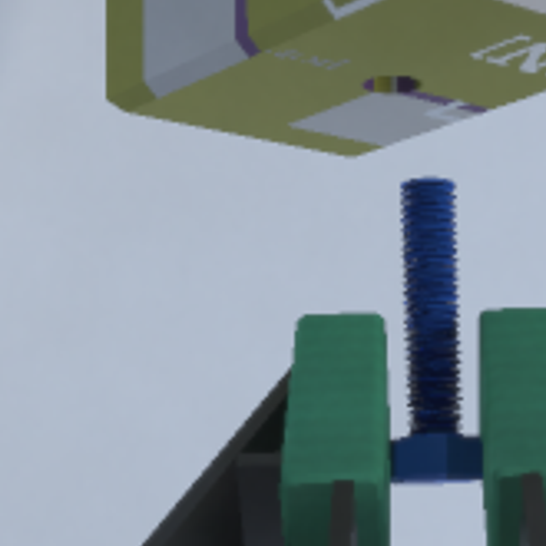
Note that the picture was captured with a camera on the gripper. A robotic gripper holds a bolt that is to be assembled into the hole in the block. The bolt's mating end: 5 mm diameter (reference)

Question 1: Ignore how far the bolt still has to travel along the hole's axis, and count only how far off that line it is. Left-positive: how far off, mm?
-2.8 mm
